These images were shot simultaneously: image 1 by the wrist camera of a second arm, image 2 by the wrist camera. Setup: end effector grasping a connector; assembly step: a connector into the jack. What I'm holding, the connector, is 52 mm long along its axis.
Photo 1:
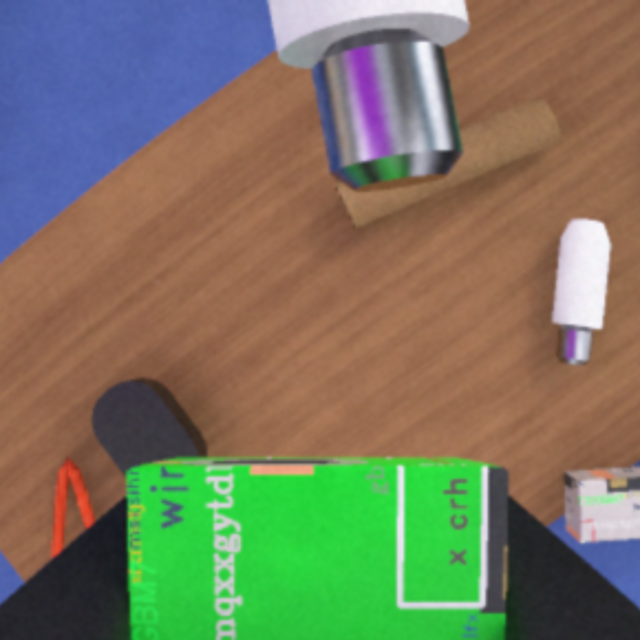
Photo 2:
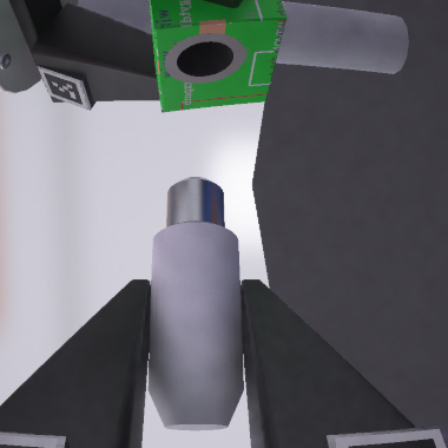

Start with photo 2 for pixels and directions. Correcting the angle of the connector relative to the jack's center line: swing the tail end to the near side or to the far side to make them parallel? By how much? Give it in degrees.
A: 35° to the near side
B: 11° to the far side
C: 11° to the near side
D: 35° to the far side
B
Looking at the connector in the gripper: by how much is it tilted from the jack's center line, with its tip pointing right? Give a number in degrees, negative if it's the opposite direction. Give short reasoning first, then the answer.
Tip at [195, 187]
50 mm back along its center line: [196, 416]
If it were straight, that would be at [231, 415]
The difference has a component of 31.9 px left
At about 5.12 px/mm, that's 31.9 / 5.12 = 6.2 mm
Its tail end leans asin(6.2 / 50) = 7° that way, so its tip points right
Answer: +7
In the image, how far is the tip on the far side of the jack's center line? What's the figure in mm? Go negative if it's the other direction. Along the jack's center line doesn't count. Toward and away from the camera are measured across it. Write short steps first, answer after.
Photo 2: tip at [195, 187], jack at [205, 59]
Photo 1: tip at [400, 183], jack at [274, 462]
Let g be the gap along the axis, d the offset away from photo 2's camera, and s the offset to the right in photo 2
s ≈ -7.1 mm
In photo 2 it looks 27.5 mm out along the axis: 0.79 g + 0.61 d + 0.02 s = 27.5
In photo 1 it looks 11.6 mm across the axis (right is positive): 1.0 d - 0.06 s = 11.6
Solving: g = 26.4 mm, d = 11.2 mm
Answer: +11.2
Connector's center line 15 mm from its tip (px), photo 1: [372, 32]
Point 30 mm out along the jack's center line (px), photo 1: [275, 163]
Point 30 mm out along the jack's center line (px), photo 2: [227, 176]
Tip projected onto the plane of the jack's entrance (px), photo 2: [180, 91]
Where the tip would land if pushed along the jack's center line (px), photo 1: [401, 464]
